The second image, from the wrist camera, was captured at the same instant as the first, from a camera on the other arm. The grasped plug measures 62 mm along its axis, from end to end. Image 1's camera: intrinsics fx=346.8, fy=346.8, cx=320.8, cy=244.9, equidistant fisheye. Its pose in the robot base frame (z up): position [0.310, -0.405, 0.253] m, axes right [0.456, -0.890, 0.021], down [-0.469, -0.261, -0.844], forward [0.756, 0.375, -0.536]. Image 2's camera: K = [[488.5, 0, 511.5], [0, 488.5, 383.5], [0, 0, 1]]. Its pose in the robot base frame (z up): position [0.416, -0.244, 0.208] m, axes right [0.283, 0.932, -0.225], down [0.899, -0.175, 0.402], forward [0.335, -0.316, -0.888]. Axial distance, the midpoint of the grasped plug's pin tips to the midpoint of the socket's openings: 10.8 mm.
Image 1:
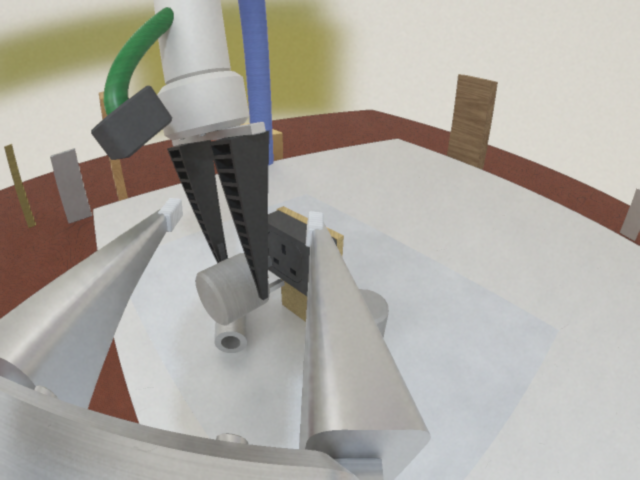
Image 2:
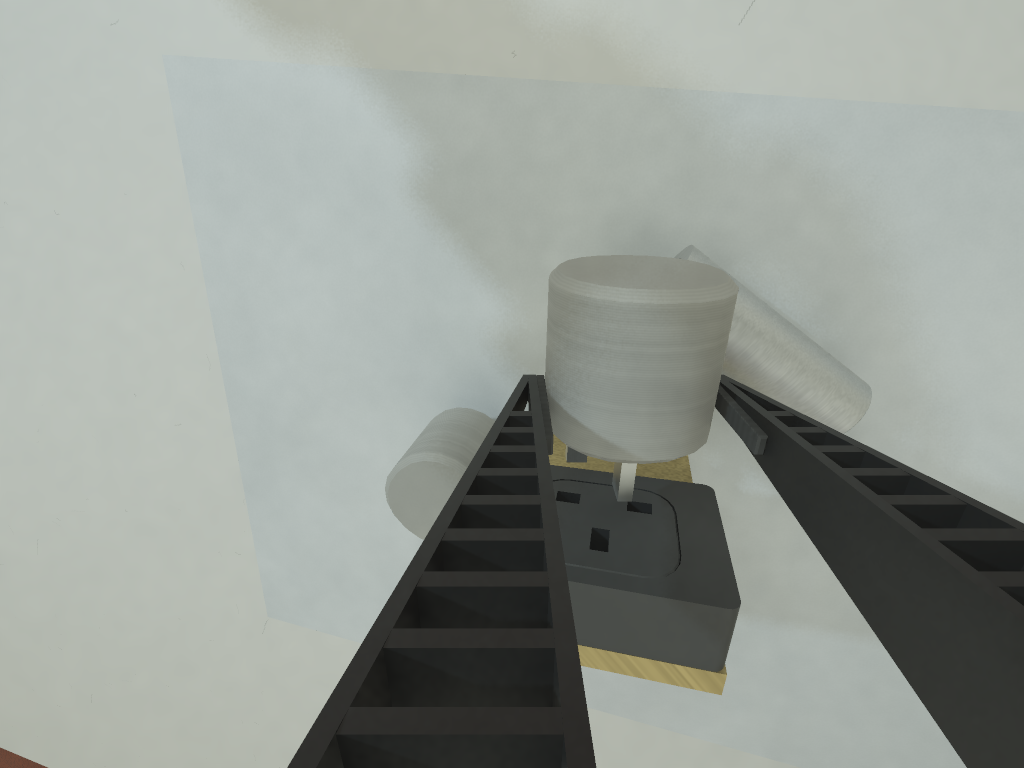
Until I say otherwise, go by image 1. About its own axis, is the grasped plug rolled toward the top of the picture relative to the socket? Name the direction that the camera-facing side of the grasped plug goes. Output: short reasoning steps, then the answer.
Across its tip, its midline runs from (269, 255) to (274, 280)
Matched to the socket, that would run from (271, 256) to (272, 279)
So it's rolled about 13° toward the top of the picture
=> yes
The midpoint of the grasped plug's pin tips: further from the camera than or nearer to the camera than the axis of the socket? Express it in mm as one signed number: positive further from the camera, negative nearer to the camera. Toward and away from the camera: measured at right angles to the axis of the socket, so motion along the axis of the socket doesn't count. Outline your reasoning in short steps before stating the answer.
Image 1: tip at (272, 268), socket at (284, 257)
Image 2: tip at (616, 478), socket at (601, 522)
Let g be the gap along the axis, d the offset away from image 1's camera, and s the offset downward in image 1
s ≈ 3.6 mm
In image 1 it looks 13.1 mm out along the axis: 0.85 g + 0.52 d = 13.1
In image 2 it looks 3.1 mm across the axis (right is positive): 0.75 d - 0.67 s = 3.1
Solving: g = 10.9 mm, d = 7.3 mm
=> 7.3
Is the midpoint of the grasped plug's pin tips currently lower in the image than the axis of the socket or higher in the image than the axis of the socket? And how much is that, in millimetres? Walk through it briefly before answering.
Tip at (272, 268), socket at (284, 257)
Gap along the axis ≈ 10.8 mm
Pushed straight in, it lands at (281, 262)
Its miss has a component of 4.3 px toward the bottom of the picture
Scale that way ≈ 1.19 px/mm
Offset = 4.3 / 1.19 = 3.6 mm
=> lower, 3.6 mm
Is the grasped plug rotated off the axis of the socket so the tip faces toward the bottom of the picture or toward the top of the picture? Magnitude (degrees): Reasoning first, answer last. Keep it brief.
Tip at (272, 268)
50 mm back along its center line: (221, 293)
If it were straight, that would be at (222, 294)
The difference has a component of 0.8 px toward the top of the picture
At about 1.31 px/mm, that's 0.8 / 1.31 = 0.6 mm
Its rear end leans asin(0.6 / 50) = 1° that way, so its tip points toward the bottom of the picture
=> down, 1 deg
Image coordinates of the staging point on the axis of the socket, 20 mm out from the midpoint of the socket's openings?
(265, 266)
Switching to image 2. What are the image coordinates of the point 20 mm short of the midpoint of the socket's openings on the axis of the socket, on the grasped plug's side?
(606, 465)
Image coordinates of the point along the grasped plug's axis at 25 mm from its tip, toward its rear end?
(625, 403)
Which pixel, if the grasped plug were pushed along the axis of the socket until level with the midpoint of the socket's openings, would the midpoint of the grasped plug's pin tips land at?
(613, 507)
